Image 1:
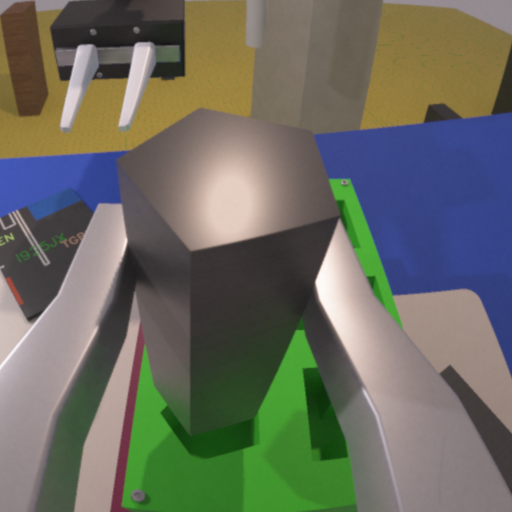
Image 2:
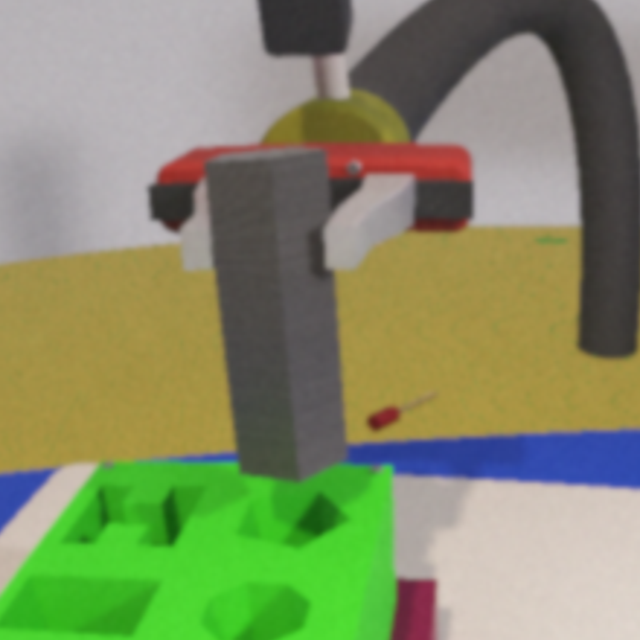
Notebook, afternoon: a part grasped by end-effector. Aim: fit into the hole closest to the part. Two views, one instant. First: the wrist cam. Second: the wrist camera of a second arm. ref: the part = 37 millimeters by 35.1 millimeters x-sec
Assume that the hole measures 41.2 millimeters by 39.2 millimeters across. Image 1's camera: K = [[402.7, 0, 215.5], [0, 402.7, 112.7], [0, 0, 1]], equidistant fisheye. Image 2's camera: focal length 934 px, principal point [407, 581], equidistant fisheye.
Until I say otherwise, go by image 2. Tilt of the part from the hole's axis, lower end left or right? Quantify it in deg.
1° right
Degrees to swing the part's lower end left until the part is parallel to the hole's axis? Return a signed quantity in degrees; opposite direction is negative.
1
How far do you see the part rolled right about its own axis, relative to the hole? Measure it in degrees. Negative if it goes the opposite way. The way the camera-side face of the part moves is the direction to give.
1
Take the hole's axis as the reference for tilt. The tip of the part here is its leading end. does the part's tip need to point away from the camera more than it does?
yes
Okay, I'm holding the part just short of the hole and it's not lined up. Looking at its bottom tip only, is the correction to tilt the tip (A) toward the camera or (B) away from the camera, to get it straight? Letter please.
B
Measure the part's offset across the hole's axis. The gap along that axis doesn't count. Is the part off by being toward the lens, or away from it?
Toward the lens, 3.1 mm.
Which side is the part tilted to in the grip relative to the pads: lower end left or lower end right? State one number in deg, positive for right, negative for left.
3
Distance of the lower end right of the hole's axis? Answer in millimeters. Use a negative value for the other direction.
1.7
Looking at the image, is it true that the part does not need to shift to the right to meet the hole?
Yes
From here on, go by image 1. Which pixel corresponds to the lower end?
[209, 388]
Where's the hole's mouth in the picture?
[214, 415]
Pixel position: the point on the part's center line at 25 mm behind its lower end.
[212, 362]
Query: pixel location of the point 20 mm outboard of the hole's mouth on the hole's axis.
[215, 399]
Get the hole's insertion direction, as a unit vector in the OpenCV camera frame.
[-0.02, 0.88, 0.48]
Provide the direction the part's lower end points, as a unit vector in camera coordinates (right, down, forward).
[-0.05, 0.86, 0.51]
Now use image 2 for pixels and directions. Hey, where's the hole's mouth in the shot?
[291, 517]
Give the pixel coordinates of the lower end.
[291, 459]
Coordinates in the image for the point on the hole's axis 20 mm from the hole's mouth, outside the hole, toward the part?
[287, 467]
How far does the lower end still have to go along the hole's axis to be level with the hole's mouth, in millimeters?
24.3 mm
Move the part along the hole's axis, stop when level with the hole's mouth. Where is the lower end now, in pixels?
[296, 521]
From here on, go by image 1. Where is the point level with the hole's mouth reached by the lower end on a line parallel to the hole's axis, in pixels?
[208, 409]
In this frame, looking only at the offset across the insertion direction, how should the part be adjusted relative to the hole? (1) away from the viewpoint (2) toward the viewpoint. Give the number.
2
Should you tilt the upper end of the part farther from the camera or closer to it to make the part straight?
farther
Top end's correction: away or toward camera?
away
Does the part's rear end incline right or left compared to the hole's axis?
Right
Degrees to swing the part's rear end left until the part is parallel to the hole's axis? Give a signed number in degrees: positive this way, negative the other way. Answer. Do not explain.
2
